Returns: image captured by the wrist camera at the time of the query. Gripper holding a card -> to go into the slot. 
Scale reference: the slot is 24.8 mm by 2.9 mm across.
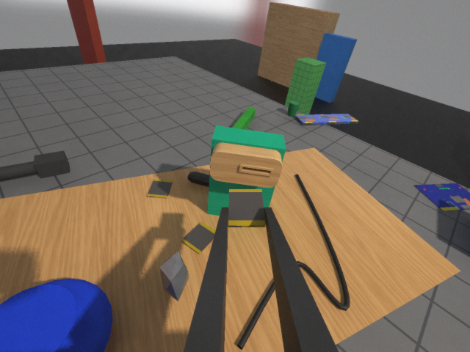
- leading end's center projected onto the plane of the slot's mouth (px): (247, 161)
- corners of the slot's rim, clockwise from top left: (242, 167), (270, 171), (269, 173), (242, 170)
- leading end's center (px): (245, 189)
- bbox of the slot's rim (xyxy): [242, 167, 270, 173]
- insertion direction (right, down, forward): [0.08, -0.62, 0.78]

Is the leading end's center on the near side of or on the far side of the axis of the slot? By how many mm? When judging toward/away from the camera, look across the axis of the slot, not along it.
near side, 9.5 mm
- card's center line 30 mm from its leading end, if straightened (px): (243, 221)
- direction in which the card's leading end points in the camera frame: [0.01, -0.69, 0.72]
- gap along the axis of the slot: 36.6 mm

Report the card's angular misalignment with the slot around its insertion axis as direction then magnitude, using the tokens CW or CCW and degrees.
CCW 6

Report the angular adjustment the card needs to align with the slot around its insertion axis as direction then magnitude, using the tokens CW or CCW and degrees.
CW 6

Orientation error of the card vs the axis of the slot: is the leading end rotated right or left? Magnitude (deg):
left, 4°
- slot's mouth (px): (256, 170)
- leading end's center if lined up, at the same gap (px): (255, 199)
